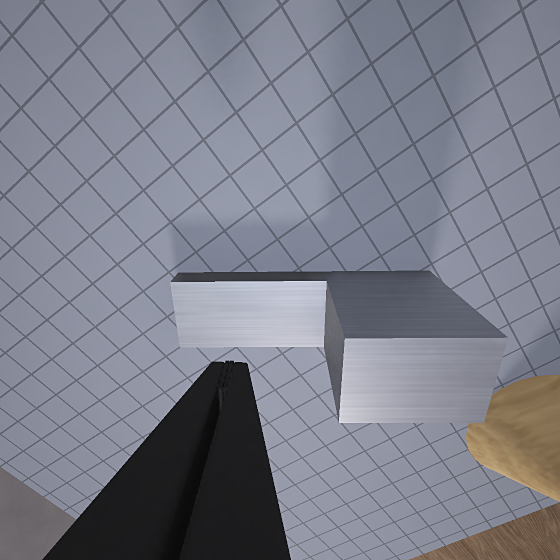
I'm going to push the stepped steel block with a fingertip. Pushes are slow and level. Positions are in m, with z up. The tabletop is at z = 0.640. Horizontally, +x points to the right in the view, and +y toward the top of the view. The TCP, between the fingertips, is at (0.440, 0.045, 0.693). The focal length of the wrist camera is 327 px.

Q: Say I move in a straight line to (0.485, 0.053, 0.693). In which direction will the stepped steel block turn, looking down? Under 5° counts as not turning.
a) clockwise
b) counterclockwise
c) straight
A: c

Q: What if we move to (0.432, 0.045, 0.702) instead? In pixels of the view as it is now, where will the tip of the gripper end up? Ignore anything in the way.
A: (204, 393)

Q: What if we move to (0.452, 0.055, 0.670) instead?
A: (264, 324)

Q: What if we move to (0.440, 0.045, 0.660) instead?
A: (241, 332)
